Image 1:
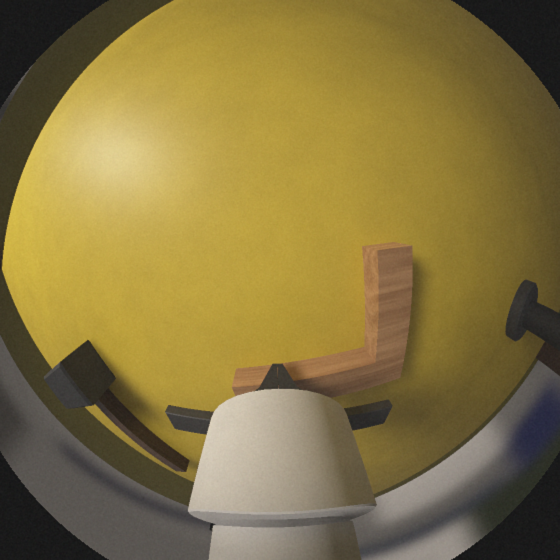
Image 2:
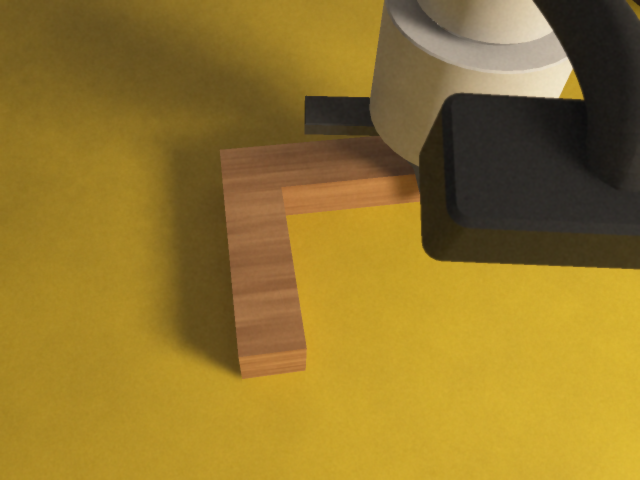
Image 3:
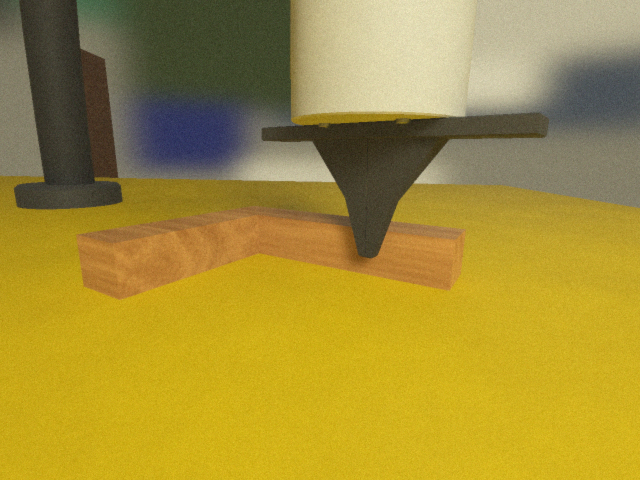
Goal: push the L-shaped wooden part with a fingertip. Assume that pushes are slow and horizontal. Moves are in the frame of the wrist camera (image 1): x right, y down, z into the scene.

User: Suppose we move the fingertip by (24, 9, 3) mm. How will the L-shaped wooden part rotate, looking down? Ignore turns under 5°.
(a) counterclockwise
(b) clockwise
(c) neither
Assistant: a

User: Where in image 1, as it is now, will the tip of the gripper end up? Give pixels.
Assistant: (311, 374)

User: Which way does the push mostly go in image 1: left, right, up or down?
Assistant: right

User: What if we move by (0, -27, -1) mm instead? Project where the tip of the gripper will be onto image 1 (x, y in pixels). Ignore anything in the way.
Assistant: (277, 328)
